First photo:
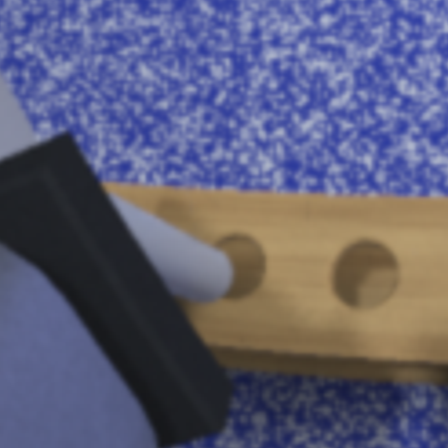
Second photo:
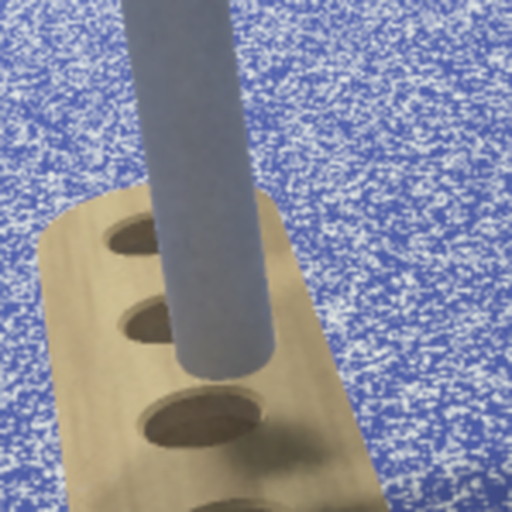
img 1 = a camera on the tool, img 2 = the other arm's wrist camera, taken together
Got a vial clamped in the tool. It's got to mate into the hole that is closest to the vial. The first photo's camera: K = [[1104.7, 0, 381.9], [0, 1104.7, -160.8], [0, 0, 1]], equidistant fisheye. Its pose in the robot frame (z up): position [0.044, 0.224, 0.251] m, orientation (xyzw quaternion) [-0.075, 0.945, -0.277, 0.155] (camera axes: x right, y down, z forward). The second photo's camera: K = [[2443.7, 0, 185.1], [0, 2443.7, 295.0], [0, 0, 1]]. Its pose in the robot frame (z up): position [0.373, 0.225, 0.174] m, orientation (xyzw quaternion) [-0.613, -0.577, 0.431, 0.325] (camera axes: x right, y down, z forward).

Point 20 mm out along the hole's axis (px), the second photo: [173, 252]
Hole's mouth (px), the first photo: [230, 266]
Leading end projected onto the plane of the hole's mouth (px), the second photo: [236, 415]
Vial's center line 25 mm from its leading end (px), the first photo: [146, 247]
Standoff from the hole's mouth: 7 mm
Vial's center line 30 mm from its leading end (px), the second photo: [189, 104]
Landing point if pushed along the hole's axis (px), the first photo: [222, 284]
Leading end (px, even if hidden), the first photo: [208, 276]
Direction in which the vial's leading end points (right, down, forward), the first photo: [0.29, 0.53, 0.80]
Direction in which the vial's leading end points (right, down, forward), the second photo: [0.14, 0.88, 0.45]

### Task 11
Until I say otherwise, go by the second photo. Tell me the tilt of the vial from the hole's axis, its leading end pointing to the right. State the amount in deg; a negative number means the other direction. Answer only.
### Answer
-1
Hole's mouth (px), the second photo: [201, 415]
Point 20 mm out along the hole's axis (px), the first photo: [189, 242]

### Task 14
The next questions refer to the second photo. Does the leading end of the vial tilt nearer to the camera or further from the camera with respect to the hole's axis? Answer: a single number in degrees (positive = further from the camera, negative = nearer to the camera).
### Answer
2
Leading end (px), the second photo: [227, 358]
